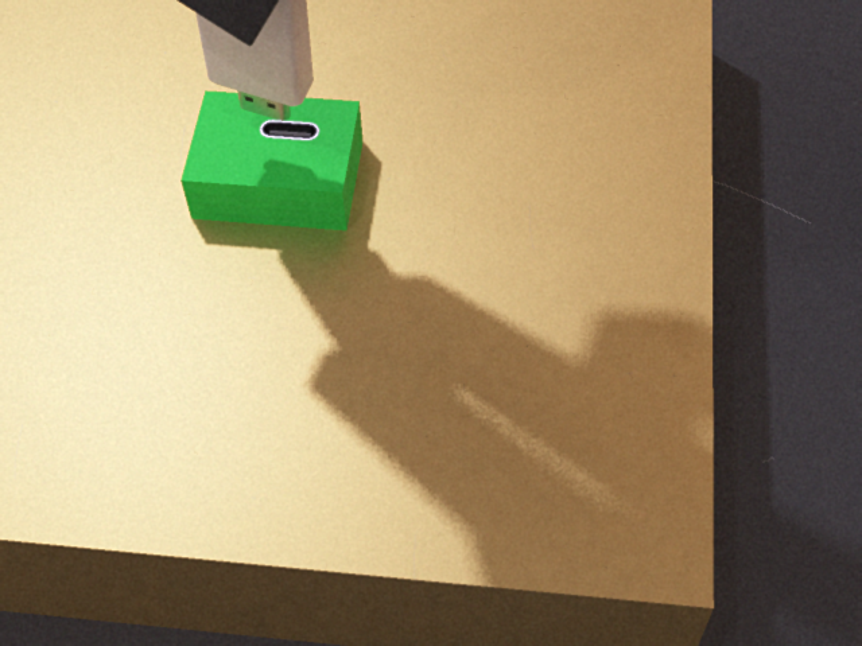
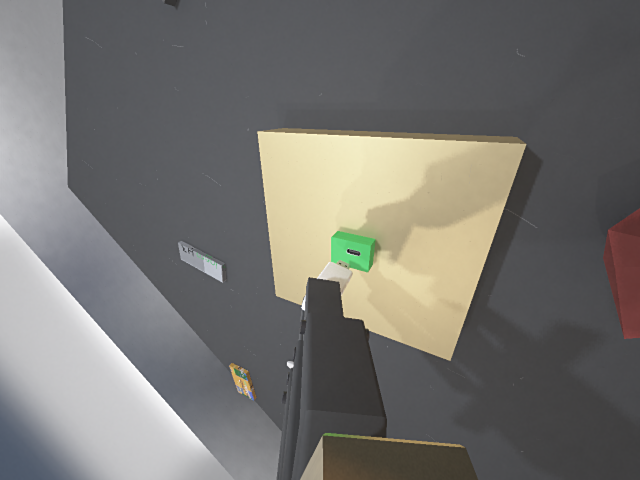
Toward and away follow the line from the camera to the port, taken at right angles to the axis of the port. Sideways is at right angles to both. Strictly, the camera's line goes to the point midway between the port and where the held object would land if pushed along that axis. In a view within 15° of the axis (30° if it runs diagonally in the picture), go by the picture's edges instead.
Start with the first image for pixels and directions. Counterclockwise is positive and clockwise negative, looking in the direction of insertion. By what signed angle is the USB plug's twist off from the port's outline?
-13°

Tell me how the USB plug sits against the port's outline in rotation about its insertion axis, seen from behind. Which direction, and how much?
Clockwise, 13 degrees

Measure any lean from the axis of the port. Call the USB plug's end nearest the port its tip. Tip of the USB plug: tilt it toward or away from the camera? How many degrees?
Toward, 4°

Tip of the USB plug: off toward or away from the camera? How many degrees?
Away, 4°

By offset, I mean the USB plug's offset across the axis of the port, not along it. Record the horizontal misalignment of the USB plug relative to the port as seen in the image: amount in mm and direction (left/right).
3.2 mm left

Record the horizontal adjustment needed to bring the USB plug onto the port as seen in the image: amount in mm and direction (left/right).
3.2 mm right

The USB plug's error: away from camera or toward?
Toward the camera.

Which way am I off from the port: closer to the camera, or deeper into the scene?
Closer to the camera.
